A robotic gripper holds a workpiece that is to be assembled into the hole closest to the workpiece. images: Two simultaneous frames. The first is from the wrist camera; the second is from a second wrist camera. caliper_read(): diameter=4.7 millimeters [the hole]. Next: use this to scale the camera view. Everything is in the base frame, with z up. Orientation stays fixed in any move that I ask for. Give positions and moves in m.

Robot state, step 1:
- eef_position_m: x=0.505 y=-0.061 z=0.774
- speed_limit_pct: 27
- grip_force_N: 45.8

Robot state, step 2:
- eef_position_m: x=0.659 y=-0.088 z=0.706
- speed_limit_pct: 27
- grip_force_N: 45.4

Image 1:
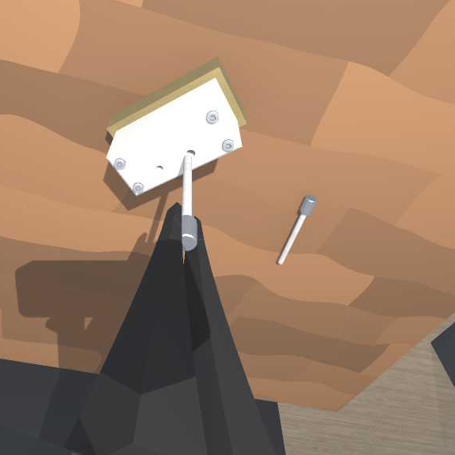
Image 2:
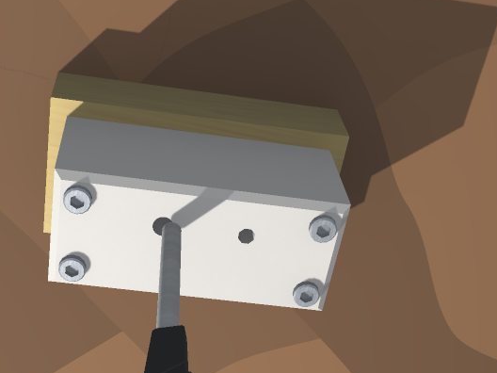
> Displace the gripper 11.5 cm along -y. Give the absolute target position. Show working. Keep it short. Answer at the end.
Now at x=0.659 y=-0.088 z=0.706
Move by x=0.000 y=-0.115 z=0.000
x: 0.659 + 0.000 = 0.659
y: -0.088 - 0.115 = -0.203
z: 0.706 + 0.000 = 0.706
=> x=0.659 y=-0.203 z=0.706

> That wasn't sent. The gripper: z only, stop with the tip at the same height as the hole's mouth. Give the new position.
x=0.659 y=-0.088 z=0.704
